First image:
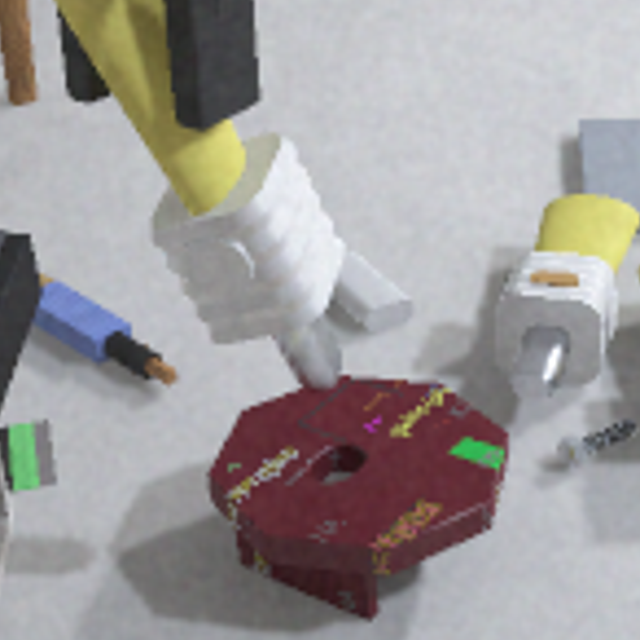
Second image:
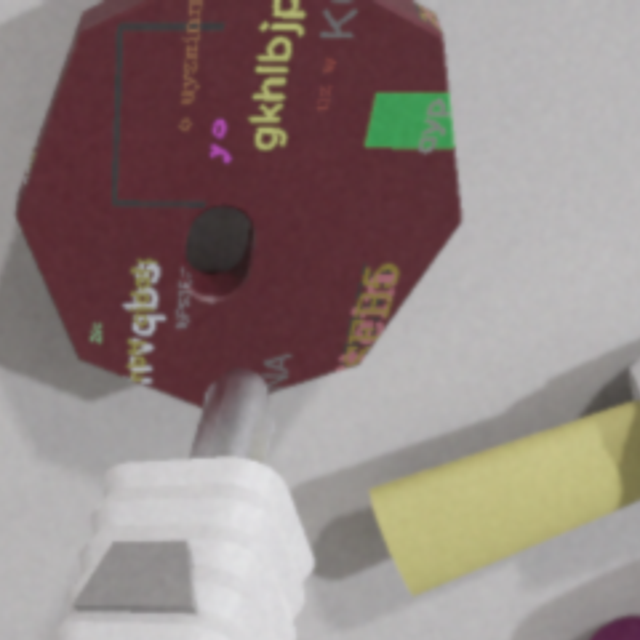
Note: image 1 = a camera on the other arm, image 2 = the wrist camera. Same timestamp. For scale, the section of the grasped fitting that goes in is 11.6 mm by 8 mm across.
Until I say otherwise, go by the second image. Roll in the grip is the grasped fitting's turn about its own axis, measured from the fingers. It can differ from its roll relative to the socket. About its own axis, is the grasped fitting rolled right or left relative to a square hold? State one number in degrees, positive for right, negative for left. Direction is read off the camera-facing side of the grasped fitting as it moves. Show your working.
Across its tip, its midline runs from [223, 394] to [267, 390]
Square in the fingers, that would run from [222, 387] to [267, 397]
So it's rolled about 24° left
Answer: -24

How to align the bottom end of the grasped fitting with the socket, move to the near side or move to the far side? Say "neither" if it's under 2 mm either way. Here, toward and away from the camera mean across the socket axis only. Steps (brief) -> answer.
The second image: tip at [245, 392], socket at [218, 255]
The first image: tip at [325, 376], socket at [336, 462]
Let g be the gap along the axis, d the offset away from the second image's camera, and s the offset to the right in the second image
s ≈ 2.2 mm
In the second image it looks 16.5 mm out along the axis: 0.47 g + 0.88 d - 0.01 s = 16.5
In the first image it looks 15.9 mm out along the axis: 0.81 g - 0.52 d - 0.27 s = 15.9
Solving: g = 24.1 mm, d = 5.9 mm
Answer: Near side

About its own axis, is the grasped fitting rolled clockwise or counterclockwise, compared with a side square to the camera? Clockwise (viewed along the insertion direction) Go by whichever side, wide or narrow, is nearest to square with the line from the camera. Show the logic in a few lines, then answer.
Across its tip, its midline runs from [223, 394] to [267, 390]
Square to the camera, that would run from [222, 387] to [267, 398]
So it's rolled about 26° counterclockwise
Answer: Counterclockwise

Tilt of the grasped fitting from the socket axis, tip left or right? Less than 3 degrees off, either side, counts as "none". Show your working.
Tip at [245, 392]
30 mm back along its center line: [191, 589]
If it were straight, that would be at [258, 550]
The difference has a component of 71.0 px left
At about 8.54 px/mm, that's 71.0 / 8.54 = 8.3 mm
Its rear end leans asin(8.3 / 30) = 16° that way, so its tip points right
Answer: Right

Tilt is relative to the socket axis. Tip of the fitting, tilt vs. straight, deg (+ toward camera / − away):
14°

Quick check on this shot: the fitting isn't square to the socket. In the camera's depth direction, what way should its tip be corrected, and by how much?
Away from the camera, 14°

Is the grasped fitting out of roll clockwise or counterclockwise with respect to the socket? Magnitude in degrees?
22 degrees counterclockwise

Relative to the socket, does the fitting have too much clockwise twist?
No.

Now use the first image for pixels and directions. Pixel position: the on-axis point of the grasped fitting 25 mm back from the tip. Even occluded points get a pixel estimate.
[267, 272]

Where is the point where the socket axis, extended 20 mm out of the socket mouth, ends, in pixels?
[329, 376]

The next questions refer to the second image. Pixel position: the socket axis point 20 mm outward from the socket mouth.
[223, 337]

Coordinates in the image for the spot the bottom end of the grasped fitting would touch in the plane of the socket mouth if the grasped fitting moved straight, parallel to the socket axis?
[236, 292]

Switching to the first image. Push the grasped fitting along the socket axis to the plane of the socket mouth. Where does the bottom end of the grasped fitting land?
[334, 481]
